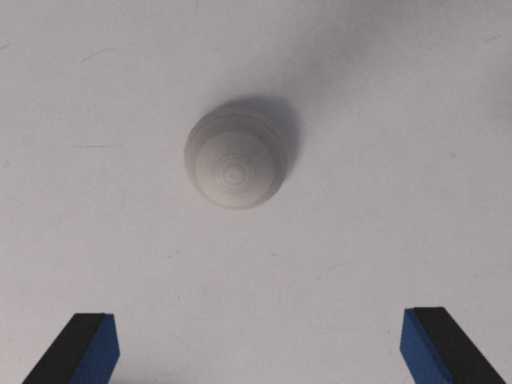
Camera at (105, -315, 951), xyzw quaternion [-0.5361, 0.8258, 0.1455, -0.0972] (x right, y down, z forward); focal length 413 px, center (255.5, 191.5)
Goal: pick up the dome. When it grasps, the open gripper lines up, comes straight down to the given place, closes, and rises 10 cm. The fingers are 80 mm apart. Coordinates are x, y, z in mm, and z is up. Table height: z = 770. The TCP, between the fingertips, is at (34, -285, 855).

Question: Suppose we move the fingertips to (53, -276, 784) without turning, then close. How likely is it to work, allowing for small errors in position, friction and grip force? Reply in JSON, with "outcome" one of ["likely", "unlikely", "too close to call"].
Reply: {"outcome": "too close to call"}

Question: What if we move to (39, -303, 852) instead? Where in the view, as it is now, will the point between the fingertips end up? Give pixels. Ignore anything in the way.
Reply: (311, 287)

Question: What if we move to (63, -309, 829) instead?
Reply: (292, 180)
